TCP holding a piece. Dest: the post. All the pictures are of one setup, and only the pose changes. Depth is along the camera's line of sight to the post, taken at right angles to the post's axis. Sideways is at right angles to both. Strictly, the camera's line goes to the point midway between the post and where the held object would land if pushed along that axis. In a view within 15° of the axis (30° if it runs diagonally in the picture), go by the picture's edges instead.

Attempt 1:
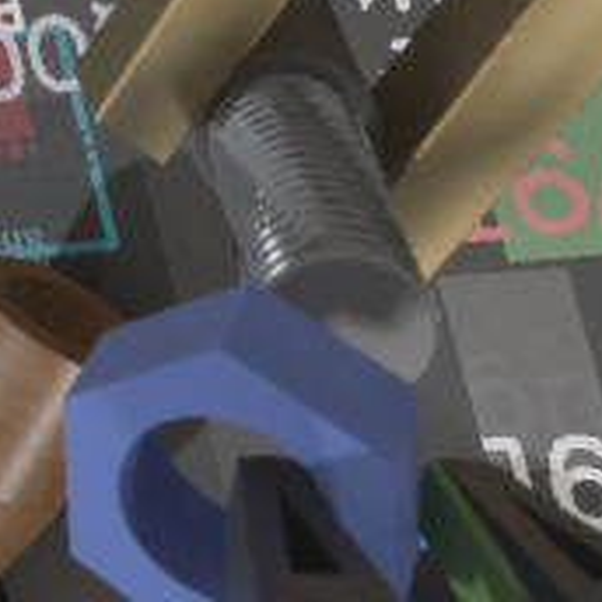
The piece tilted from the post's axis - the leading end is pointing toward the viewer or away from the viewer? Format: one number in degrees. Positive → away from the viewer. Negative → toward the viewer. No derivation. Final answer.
6.0

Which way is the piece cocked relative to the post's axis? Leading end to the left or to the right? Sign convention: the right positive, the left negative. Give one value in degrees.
16.2
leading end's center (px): (257, 433)
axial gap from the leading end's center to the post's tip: 7 mm

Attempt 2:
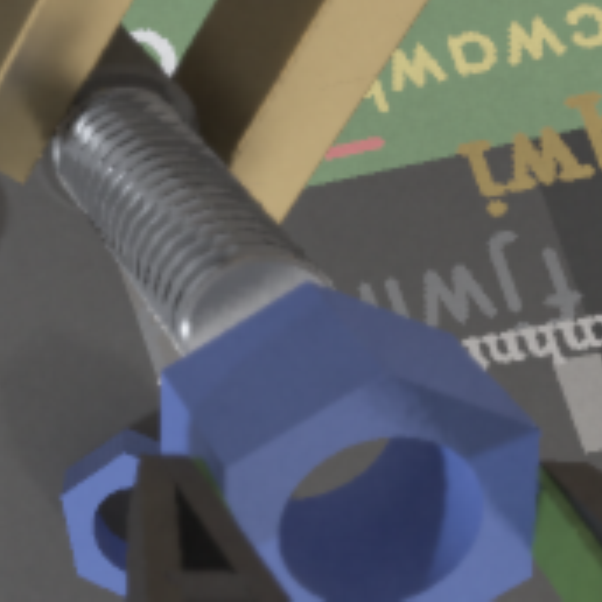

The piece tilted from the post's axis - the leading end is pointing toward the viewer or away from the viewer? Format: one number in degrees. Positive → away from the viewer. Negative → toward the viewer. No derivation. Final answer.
-4.8
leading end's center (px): (302, 419)
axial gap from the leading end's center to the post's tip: 12 mm

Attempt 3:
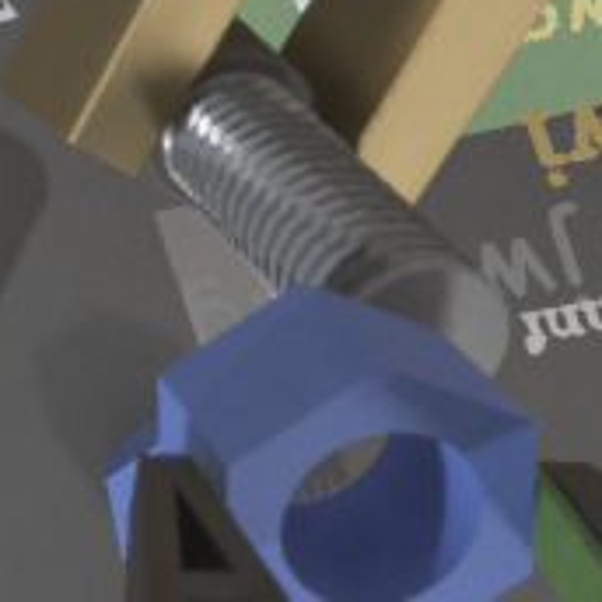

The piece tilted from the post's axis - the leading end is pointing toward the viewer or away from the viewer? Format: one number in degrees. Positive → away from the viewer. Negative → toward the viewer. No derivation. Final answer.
-2.0

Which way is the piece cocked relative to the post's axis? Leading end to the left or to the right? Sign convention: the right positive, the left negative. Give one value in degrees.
-1.8
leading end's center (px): (299, 423)
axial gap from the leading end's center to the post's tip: 2 mm

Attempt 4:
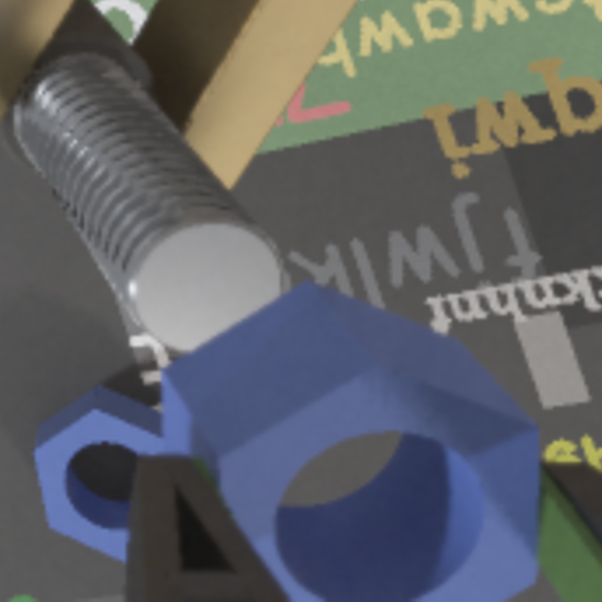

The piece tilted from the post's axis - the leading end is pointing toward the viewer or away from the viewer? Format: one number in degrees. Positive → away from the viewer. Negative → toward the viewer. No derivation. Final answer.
0.0

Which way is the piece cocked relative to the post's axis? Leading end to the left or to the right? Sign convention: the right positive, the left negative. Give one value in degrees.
0.0
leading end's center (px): (307, 424)
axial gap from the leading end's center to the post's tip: 17 mm

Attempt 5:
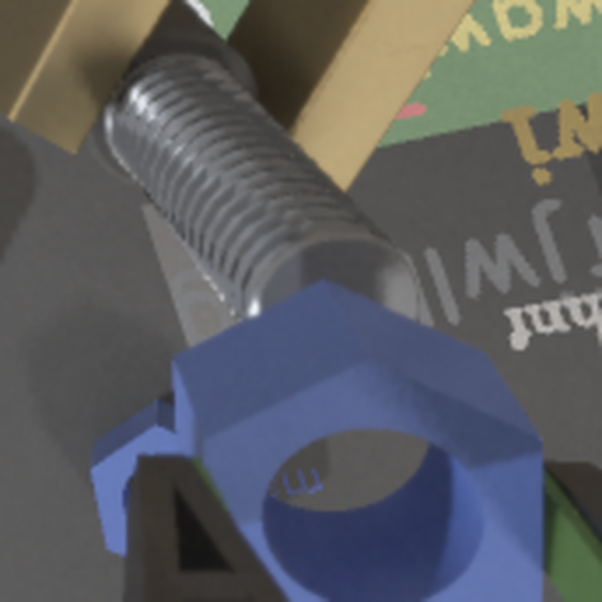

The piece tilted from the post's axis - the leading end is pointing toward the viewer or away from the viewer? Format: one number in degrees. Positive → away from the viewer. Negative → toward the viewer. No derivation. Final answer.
6.9

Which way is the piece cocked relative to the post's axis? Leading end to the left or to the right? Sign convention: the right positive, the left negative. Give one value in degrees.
6.7
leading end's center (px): (327, 426)
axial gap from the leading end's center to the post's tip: 6 mm

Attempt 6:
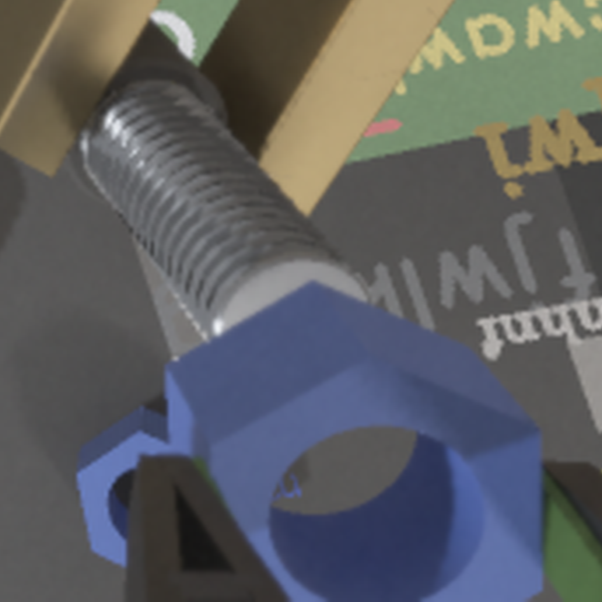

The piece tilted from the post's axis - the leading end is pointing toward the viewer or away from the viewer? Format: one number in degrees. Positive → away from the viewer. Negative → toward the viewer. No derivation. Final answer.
5.1

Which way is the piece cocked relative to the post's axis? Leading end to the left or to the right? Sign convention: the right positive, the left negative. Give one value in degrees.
1.9
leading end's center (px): (316, 429)
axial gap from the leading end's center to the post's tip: 13 mm

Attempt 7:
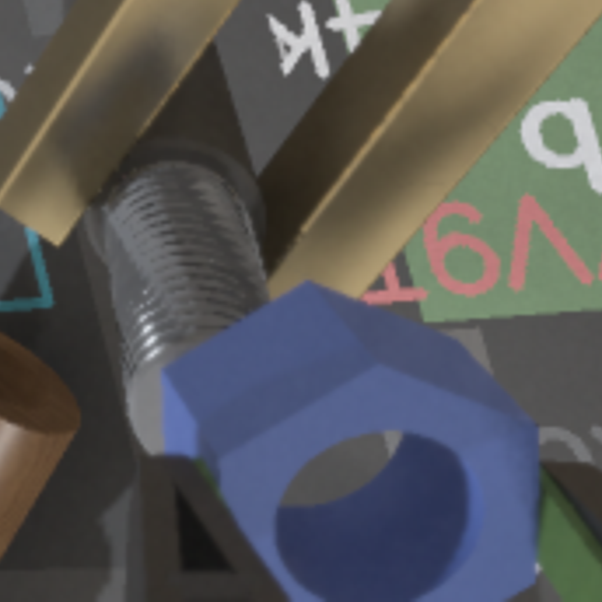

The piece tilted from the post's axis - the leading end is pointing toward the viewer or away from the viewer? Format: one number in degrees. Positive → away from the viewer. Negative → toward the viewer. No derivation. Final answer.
-5.7

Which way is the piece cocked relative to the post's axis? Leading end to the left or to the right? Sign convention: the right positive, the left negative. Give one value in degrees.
-14.2
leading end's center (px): (307, 424)
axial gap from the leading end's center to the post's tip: 8 mm

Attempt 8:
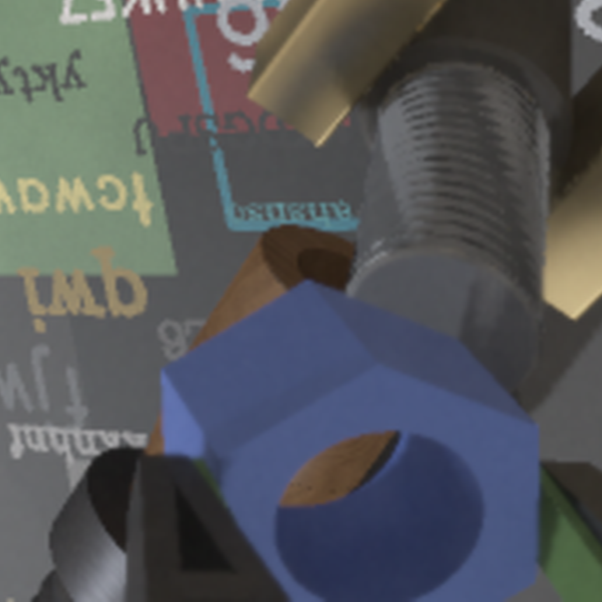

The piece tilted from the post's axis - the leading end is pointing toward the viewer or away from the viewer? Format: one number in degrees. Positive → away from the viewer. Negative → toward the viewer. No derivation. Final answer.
3.3

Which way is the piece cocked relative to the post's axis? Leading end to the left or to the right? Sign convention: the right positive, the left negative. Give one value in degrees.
-28.7
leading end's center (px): (307, 424)
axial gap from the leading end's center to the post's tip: 5 mm
